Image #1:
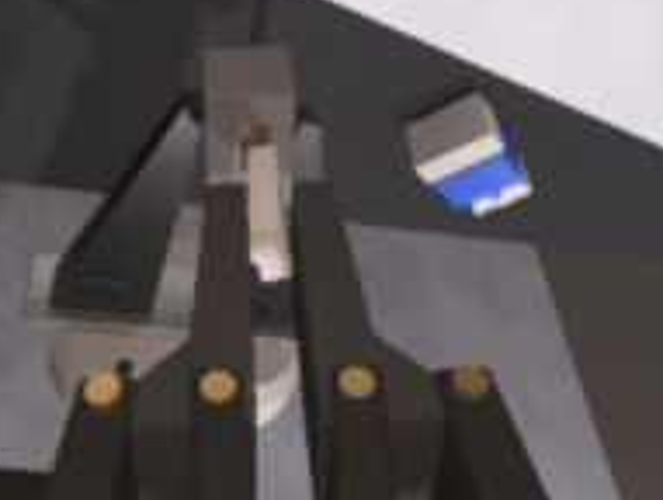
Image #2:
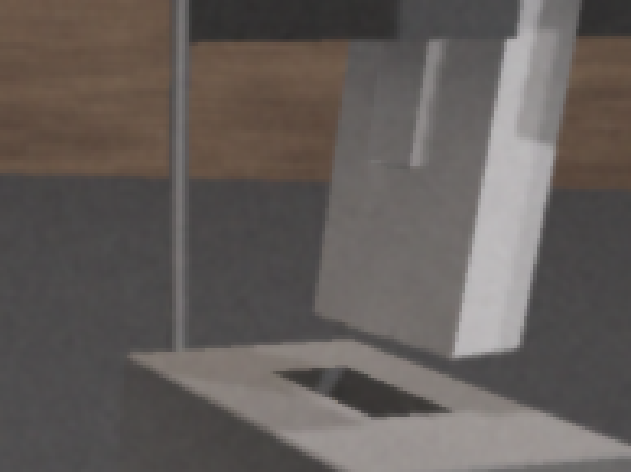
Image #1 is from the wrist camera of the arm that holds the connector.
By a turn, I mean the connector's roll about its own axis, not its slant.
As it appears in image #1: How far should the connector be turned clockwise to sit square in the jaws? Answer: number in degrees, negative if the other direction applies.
+11.5
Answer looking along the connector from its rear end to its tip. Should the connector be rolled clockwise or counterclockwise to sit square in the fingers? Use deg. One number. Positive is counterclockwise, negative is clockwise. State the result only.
-11.5
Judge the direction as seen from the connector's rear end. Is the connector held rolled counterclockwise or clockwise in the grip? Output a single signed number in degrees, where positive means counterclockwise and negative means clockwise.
+11.5
